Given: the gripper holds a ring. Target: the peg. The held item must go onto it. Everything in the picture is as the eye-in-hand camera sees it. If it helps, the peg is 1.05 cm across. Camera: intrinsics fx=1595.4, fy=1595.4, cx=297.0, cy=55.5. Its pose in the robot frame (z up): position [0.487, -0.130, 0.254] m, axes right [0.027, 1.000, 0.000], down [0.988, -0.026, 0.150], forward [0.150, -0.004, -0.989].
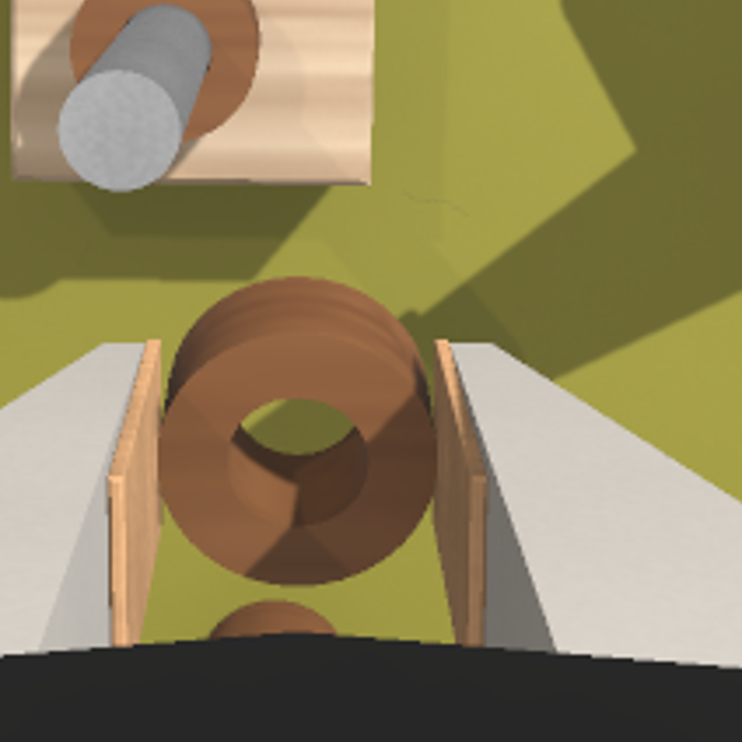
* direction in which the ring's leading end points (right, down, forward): [0.00, -0.26, 0.96]

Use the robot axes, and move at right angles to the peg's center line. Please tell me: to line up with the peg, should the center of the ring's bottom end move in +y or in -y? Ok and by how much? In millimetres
-y, 14.8 mm
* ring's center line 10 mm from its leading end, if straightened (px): (297, 442)
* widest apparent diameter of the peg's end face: 123 px
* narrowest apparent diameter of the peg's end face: 119 px

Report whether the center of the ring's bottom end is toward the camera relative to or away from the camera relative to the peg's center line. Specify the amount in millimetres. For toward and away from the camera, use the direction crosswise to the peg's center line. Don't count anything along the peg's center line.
away, 17.5 mm

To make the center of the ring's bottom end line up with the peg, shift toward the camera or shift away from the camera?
toward
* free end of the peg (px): (119, 130)
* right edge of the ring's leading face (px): (424, 418)

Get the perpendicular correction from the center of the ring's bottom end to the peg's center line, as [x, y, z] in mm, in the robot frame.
[-21.4, -14.8, 0.0]
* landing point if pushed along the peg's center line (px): (297, 365)
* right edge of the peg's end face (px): (179, 142)

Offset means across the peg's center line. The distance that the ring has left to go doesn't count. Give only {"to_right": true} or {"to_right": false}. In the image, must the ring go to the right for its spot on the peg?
{"to_right": false}
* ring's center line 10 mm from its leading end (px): (297, 456)

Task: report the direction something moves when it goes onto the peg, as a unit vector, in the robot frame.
[0.00, 0.00, -1.00]

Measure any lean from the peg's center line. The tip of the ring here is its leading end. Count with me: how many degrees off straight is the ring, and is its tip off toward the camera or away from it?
7 degrees, toward the camera.

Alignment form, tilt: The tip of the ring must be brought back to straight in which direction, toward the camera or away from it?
The tip must be brought back 7° away from the camera.

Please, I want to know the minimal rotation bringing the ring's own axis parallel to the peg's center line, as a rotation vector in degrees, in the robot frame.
[0, -7, 0]
